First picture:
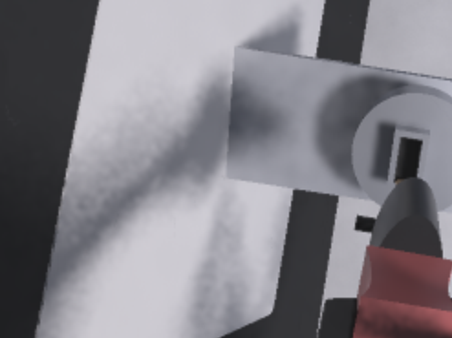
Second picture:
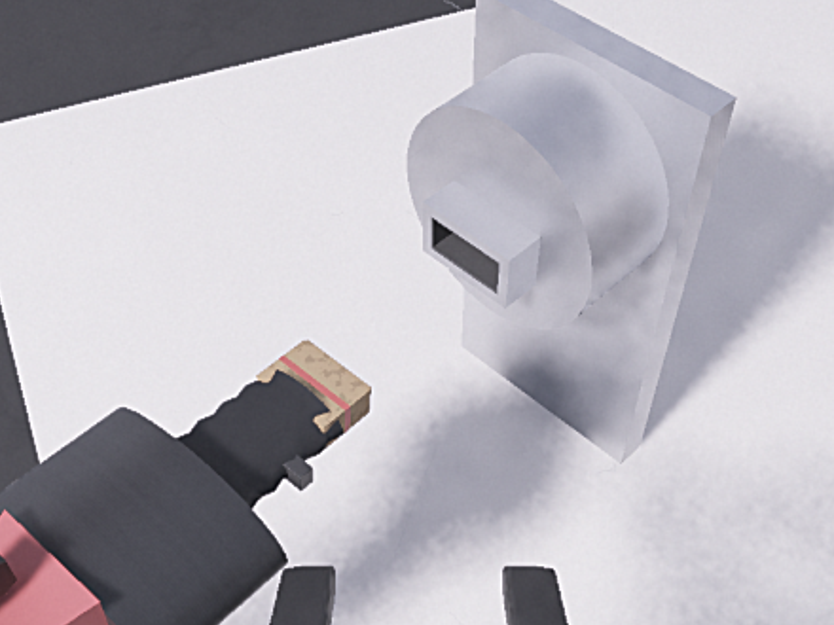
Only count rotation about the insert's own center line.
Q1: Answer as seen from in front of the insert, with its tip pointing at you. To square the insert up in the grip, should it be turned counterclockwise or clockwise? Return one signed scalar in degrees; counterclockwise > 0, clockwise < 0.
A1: -11

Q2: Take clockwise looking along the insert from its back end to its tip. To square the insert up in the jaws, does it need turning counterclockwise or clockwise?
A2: Counterclockwise

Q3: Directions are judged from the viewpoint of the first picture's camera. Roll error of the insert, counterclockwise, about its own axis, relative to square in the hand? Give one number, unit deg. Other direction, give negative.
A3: -11

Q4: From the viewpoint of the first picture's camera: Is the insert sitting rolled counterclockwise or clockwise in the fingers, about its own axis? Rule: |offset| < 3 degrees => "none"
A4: Clockwise
